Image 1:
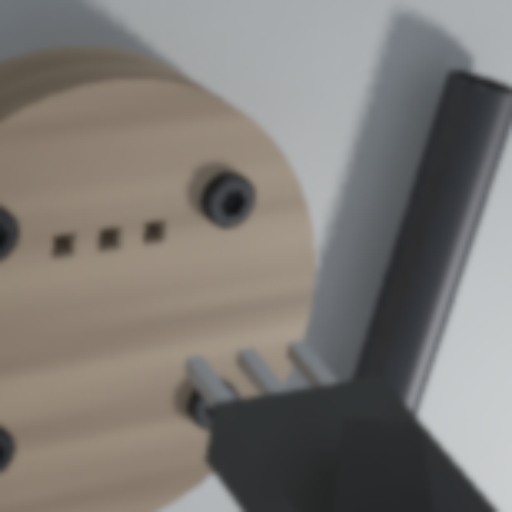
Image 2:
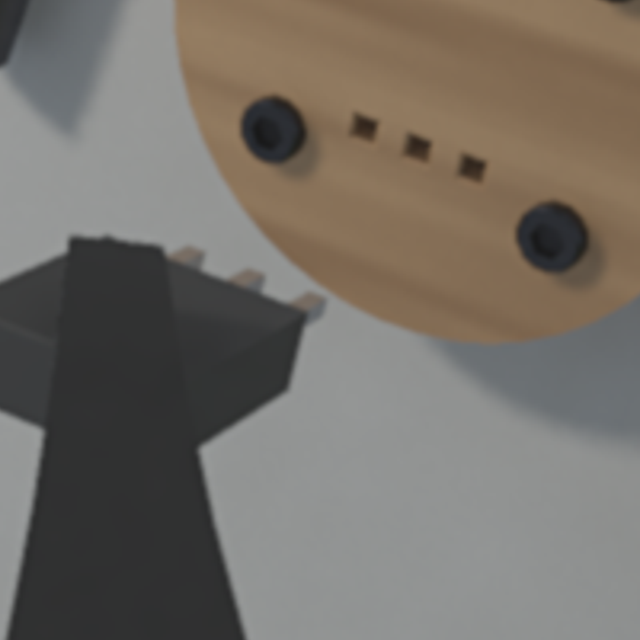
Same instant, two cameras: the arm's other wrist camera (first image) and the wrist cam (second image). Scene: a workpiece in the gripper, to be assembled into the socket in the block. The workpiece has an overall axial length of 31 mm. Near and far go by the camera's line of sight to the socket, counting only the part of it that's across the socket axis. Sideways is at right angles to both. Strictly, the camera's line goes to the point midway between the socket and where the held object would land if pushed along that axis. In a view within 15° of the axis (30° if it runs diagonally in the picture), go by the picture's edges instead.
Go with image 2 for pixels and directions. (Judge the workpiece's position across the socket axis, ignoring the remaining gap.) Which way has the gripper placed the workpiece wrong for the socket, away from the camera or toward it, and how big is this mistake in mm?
Toward the camera, 1 mm.

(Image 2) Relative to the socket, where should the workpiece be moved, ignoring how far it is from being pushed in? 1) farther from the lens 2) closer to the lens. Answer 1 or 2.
1

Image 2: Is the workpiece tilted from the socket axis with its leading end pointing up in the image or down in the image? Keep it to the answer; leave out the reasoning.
down

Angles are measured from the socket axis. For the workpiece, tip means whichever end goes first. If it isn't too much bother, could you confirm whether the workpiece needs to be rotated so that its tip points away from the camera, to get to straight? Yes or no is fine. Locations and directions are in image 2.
No

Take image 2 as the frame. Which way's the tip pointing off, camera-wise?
Away from the camera.

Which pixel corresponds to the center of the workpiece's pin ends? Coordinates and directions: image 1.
(244, 355)

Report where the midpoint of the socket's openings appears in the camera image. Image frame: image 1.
(109, 238)

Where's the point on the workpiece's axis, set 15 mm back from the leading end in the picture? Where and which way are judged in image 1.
(322, 453)

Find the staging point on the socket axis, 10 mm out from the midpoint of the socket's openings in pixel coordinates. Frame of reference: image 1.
(157, 277)

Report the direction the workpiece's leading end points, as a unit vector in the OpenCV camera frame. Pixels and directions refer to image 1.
[-0.48, -0.59, 0.65]

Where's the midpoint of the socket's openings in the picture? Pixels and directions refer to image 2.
(417, 150)

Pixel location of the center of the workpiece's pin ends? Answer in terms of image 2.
(255, 280)

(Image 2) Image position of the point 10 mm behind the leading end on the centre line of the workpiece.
(194, 312)

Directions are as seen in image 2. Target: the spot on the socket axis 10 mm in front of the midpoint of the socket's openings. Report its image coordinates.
(359, 186)

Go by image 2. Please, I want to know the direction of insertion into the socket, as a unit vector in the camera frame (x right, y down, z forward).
[0.56, -0.35, 0.76]

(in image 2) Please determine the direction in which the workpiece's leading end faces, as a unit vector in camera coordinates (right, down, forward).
[0.48, -0.24, 0.85]

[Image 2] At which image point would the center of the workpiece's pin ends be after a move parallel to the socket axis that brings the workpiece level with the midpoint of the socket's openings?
(434, 163)

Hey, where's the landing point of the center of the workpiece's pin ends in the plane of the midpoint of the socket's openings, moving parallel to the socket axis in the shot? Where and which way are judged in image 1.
(94, 235)
